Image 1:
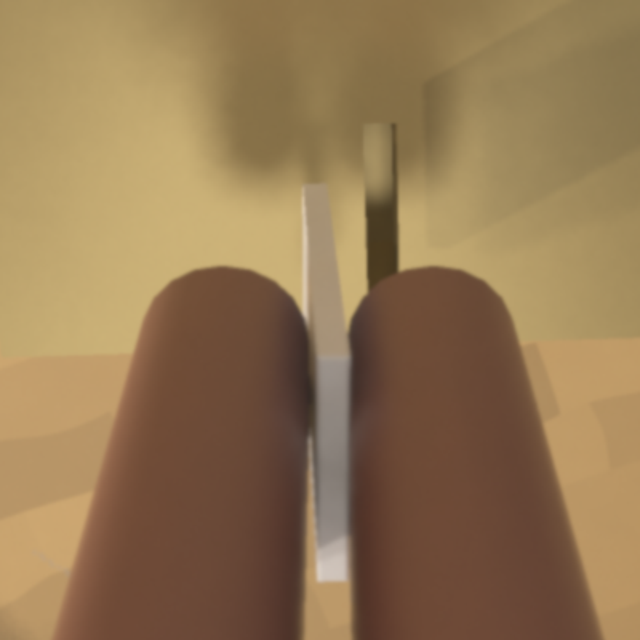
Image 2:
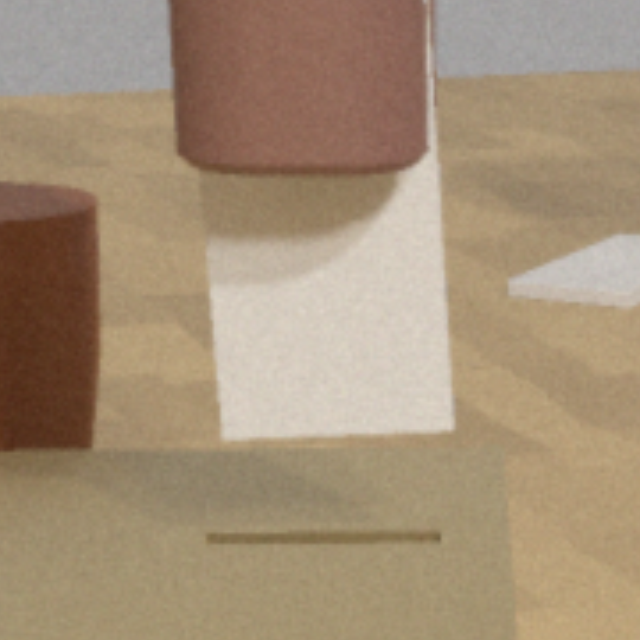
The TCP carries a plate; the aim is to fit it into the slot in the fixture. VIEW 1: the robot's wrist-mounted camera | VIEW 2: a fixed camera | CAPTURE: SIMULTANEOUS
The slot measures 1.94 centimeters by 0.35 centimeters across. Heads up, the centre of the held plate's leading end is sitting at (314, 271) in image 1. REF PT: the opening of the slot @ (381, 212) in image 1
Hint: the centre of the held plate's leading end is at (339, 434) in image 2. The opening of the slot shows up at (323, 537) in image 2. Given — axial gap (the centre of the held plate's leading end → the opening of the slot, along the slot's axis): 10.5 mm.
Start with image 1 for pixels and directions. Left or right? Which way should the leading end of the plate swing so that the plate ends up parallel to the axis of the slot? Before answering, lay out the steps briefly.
Leading end at (314, 271)
30 mm back along its center line: (327, 411)
If it were straight, that would be at (311, 425)
The difference has a component of 16.8 px right
At about 12.84 px/mm, that's 16.8 / 12.84 = 1.3 mm
Its tail end leans asin(1.3 / 30) = 2° that way, so its leading end points left
Final answer: right
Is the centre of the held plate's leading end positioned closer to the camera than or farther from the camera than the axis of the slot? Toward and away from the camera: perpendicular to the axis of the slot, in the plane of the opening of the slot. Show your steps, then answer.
Image 1: leading end at (314, 271), slot at (381, 212)
Image 2: leading end at (339, 434), slot at (323, 537)
Let g be the gap along the axis, d the offset away from image 1's camera, and s the offset to the right in image 1
s ≈ -7.0 mm
In image 1 it looks 5.1 mm out along the axis: 0.36 g + 0.93 d + 0.06 s = 5.1
In image 2 it looks 8.2 mm out along the axis: 0.96 g - 0.01 d + 0.27 s = 8.2
Solving: g = 10.5 mm, d = 1.9 mm
Final answer: farther
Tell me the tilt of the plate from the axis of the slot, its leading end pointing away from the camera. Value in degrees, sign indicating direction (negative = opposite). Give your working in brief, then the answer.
If it were straight, the plate would be seen about 24° from end-on
It's seen about 21° from end-on
Its tail end leans 24 - 21 = 3° closer to the camera, so its leading end points farther from the camera
Final answer: 3
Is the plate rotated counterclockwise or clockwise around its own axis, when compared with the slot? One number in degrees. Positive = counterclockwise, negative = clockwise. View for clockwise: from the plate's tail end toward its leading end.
-2
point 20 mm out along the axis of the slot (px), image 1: (389, 291)
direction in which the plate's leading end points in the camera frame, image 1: [-0.04, -0.36, 0.93]
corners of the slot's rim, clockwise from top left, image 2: (206, 533), (440, 530), (440, 542), (203, 544)
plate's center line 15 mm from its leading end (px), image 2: (325, 244)
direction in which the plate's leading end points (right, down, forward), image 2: [0.02, 0.94, 0.34]
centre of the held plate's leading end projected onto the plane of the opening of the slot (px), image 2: (344, 561)
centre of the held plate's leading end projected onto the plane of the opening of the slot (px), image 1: (315, 231)
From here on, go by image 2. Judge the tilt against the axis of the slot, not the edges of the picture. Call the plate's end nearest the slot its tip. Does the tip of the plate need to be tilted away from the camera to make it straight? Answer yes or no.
yes
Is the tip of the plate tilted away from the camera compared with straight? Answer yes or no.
no
